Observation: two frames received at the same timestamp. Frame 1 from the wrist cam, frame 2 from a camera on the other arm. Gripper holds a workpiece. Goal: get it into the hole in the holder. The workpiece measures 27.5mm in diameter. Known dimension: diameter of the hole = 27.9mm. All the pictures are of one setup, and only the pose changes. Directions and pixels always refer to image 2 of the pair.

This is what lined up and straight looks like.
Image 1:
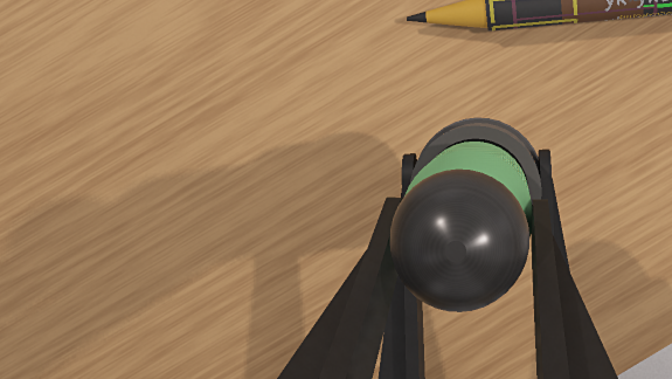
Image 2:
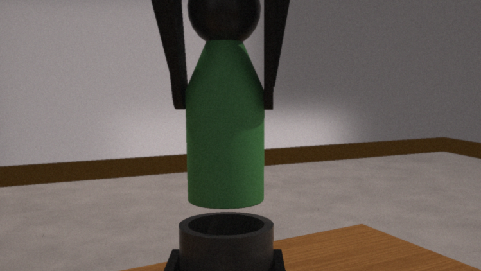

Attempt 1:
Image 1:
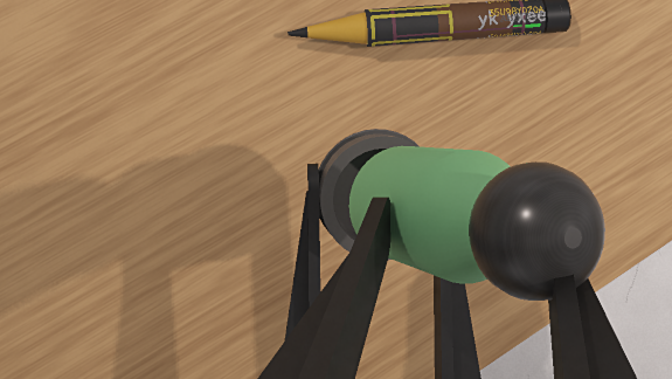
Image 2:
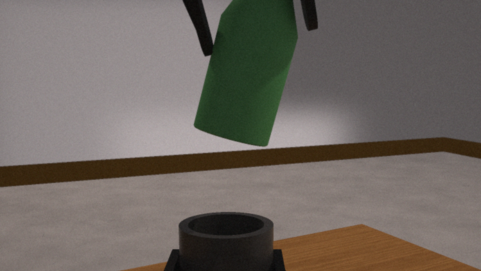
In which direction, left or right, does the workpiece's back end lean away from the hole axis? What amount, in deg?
15° right

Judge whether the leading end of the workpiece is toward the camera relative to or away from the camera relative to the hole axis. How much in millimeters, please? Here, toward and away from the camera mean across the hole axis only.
2.1 mm away

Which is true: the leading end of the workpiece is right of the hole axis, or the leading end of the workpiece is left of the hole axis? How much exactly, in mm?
1.8 mm right

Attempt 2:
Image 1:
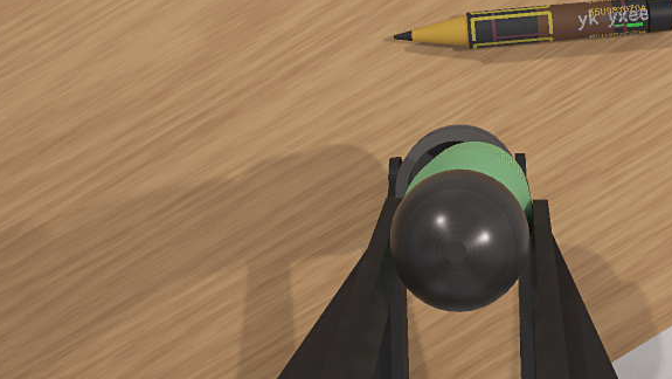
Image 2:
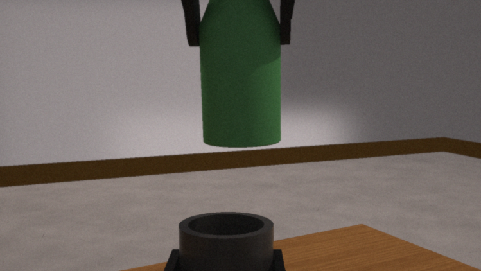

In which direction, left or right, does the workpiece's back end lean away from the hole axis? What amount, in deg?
1° left

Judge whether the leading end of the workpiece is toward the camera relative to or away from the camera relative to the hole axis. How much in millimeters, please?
0.1 mm away

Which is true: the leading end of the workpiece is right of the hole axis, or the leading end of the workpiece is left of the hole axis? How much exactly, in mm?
5.9 mm right

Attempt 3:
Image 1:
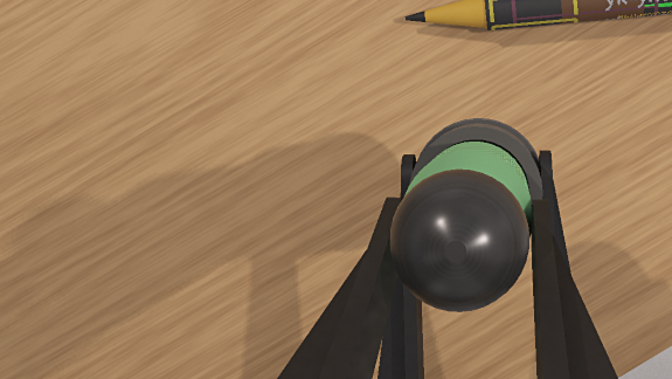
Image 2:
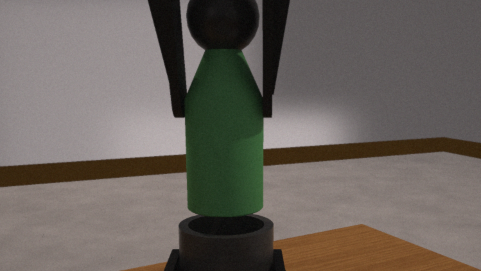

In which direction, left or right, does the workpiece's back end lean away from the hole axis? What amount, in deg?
0°

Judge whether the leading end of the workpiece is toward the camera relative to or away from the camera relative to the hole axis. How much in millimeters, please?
0.1 mm away

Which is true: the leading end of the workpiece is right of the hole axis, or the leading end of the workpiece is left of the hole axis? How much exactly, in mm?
0.2 mm left

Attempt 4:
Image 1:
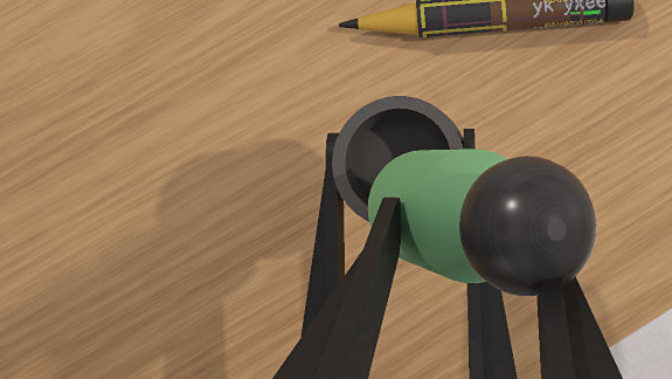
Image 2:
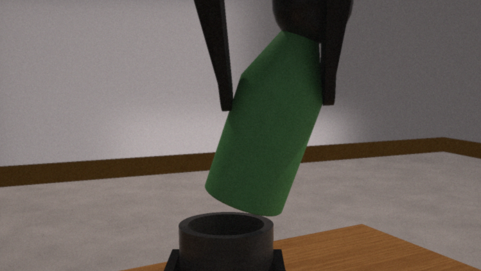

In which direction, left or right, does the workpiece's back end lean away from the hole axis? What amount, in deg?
19° right

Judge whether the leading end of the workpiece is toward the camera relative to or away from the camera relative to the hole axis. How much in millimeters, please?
11.9 mm toward

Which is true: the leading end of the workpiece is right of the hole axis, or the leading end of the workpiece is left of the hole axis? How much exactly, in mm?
6.0 mm right
